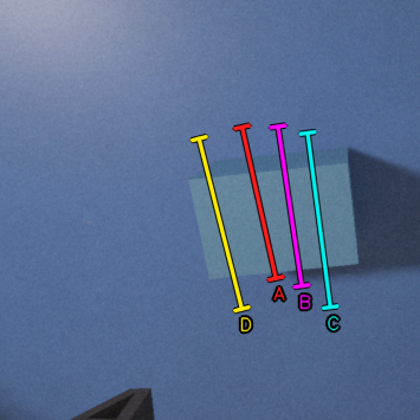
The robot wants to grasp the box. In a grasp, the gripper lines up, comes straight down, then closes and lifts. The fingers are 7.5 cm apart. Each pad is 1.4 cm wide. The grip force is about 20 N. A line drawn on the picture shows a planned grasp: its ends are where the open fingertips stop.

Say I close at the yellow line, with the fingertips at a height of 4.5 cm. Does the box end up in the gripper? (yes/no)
no
